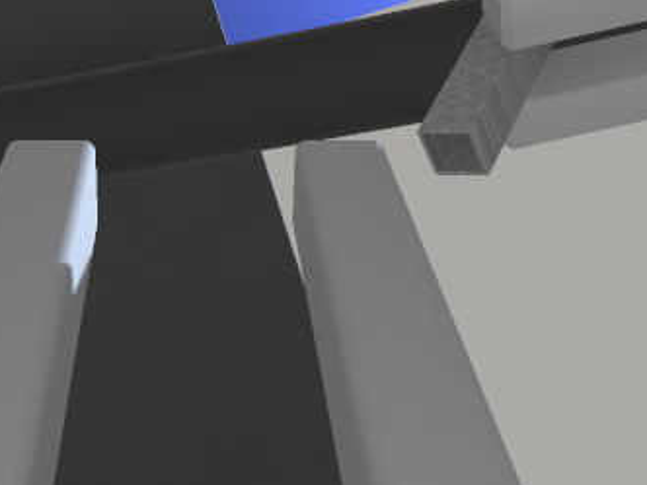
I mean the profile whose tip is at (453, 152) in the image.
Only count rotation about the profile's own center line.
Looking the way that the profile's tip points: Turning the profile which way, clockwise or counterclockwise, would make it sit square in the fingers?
counterclockwise
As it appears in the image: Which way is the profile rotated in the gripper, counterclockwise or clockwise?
counterclockwise
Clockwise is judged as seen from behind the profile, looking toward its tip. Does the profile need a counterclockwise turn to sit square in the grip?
yes
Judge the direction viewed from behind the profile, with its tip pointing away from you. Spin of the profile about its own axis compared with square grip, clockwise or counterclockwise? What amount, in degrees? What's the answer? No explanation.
clockwise, 17 degrees
